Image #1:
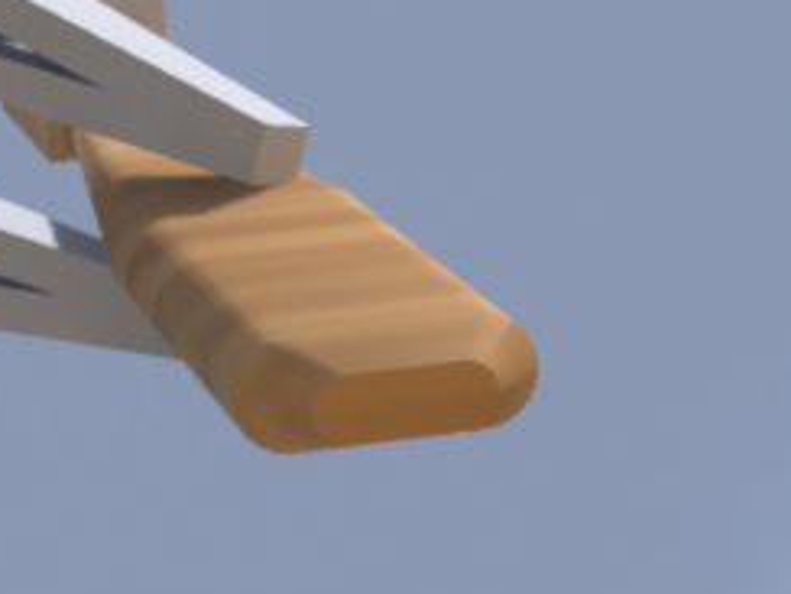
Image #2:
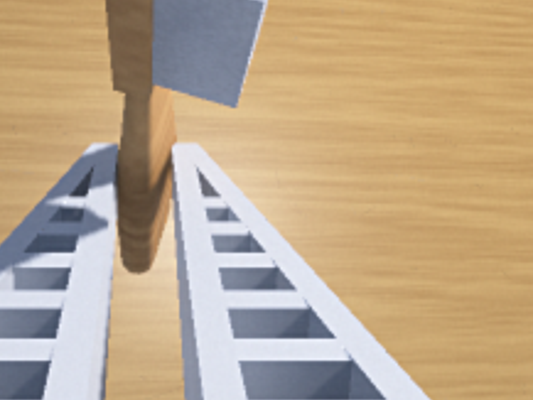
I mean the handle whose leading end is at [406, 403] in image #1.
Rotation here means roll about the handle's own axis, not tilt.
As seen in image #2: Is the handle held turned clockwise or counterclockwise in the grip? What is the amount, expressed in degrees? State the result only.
clockwise, 18°
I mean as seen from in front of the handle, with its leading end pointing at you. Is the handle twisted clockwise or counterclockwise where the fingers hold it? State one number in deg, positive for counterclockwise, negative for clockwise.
18
